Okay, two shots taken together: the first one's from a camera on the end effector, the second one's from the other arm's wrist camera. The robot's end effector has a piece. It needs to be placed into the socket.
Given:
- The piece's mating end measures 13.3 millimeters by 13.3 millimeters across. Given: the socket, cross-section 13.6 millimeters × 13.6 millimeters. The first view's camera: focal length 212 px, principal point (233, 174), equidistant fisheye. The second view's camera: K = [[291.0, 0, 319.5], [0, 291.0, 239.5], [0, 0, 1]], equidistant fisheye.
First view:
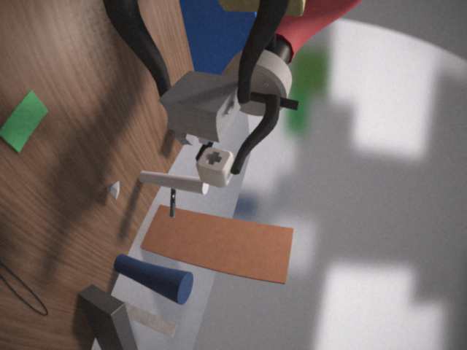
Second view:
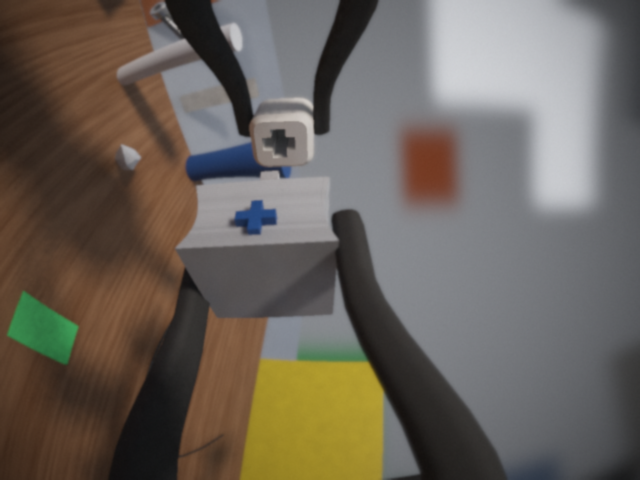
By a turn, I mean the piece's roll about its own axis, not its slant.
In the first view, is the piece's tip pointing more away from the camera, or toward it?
away
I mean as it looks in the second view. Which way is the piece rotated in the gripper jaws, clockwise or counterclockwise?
clockwise
